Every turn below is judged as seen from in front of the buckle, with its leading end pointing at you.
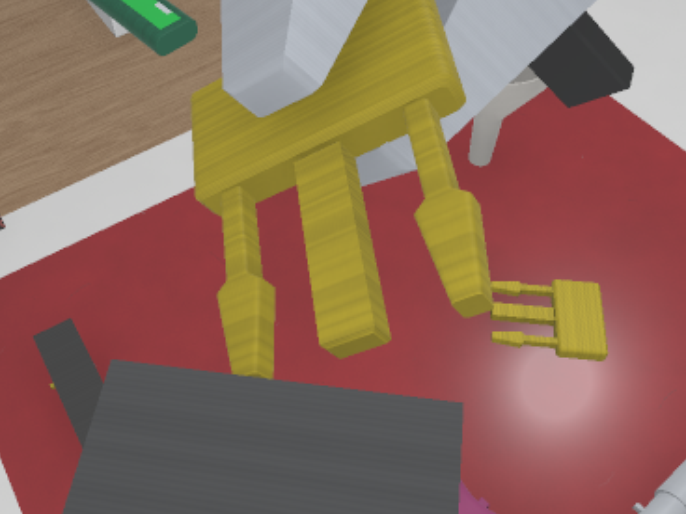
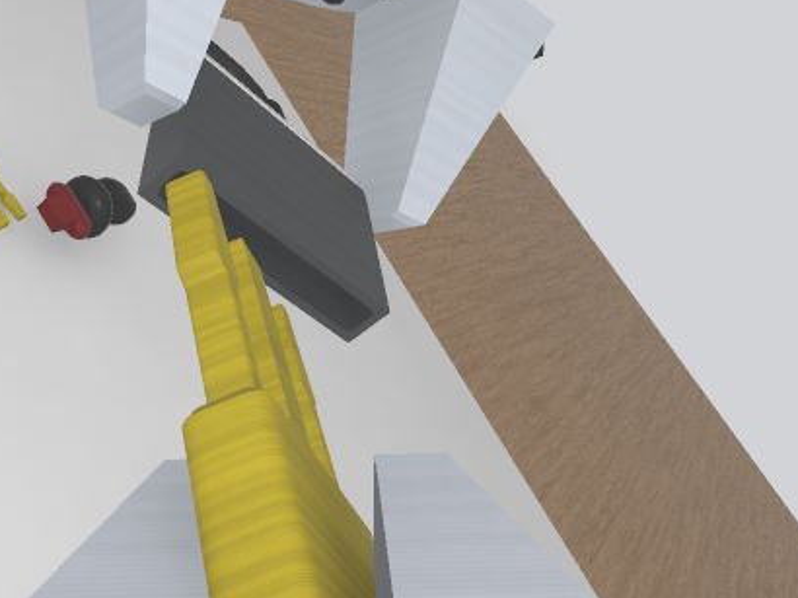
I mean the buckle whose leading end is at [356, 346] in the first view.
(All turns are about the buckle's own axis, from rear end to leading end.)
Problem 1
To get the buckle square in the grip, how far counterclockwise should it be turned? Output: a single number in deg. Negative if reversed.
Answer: 15.3

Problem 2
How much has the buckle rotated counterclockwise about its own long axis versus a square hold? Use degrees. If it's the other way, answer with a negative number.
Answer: -15.3
